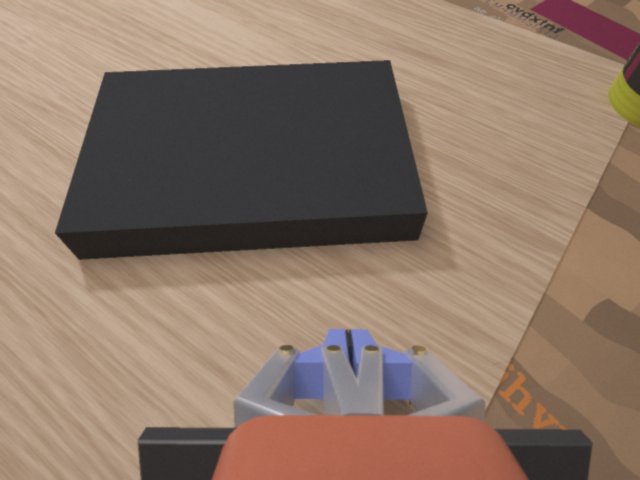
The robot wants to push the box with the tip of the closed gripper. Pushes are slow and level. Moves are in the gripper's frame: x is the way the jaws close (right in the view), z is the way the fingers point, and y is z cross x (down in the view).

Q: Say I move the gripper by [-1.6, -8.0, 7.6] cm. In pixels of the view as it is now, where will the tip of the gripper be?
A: [311, 136]

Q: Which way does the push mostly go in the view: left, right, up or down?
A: up

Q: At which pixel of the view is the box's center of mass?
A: [249, 150]

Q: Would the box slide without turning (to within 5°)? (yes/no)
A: no
